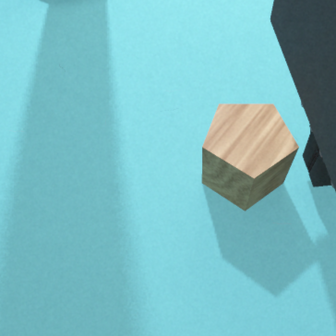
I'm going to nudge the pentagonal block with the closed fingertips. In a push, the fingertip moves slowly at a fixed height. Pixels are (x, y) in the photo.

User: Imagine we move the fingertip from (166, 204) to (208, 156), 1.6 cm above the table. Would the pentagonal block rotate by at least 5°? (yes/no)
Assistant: yes
